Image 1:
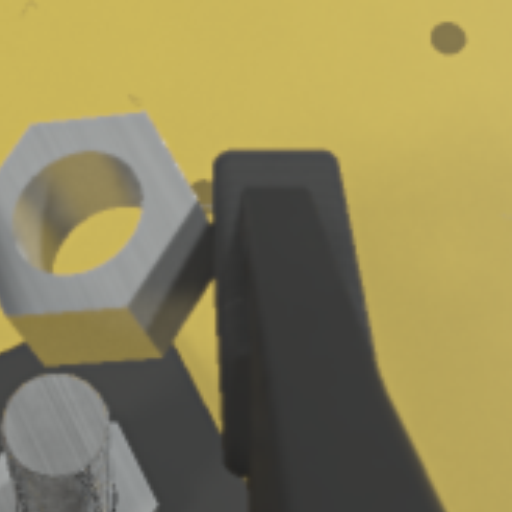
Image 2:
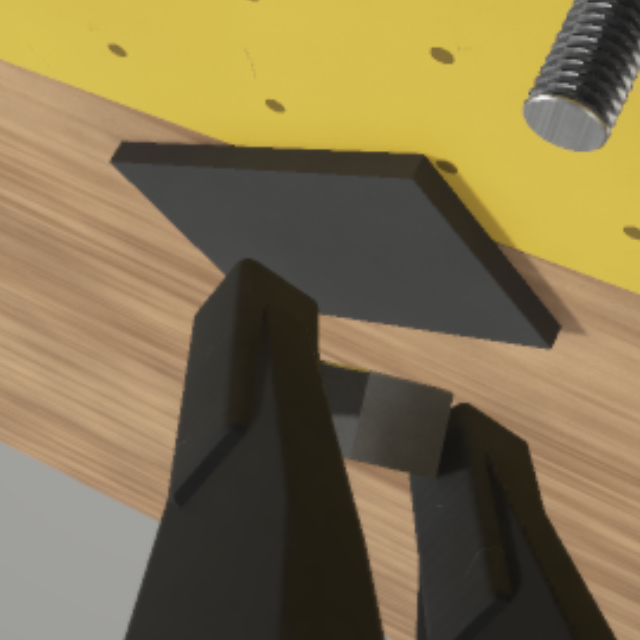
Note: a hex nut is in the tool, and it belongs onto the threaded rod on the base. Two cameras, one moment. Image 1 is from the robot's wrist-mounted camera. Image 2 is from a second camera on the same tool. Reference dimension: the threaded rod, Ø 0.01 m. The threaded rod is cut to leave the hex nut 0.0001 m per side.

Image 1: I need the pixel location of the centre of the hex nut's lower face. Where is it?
(114,266)

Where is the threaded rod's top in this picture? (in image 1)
(55,424)

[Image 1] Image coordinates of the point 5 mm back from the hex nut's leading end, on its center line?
(92,234)

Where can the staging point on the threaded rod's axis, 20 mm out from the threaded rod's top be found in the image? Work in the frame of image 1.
(45,356)

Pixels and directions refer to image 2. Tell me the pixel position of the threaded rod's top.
(563,126)

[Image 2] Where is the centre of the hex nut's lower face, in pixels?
(373,375)

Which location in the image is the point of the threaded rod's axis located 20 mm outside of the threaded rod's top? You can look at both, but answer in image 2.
(490,280)

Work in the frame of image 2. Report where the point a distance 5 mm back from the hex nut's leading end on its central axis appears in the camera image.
(362,424)

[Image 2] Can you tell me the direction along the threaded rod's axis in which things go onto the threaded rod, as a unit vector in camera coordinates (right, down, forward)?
[0.45, -0.82, 0.35]

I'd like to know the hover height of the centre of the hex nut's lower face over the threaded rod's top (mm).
35

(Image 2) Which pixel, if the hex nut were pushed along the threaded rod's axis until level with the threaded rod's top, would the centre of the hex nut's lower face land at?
(509,101)

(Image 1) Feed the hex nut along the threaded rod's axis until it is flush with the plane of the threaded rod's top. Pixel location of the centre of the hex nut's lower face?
(121,398)

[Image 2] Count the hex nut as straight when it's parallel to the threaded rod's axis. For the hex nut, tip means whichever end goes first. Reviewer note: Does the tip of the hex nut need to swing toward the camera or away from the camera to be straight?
The tip needs to swing 16° away from the camera.

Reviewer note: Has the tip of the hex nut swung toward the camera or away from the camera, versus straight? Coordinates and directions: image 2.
The tip has swung 16° toward the camera.

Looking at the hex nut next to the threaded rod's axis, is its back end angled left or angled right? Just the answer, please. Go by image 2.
right

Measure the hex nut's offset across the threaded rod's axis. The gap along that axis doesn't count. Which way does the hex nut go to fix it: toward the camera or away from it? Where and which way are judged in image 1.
Toward the camera, 2 mm.

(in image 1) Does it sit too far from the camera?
Yes.

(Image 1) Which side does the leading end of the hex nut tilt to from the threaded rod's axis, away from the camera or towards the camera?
towards

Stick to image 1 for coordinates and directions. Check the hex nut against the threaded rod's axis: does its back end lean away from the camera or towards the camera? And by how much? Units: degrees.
11° away
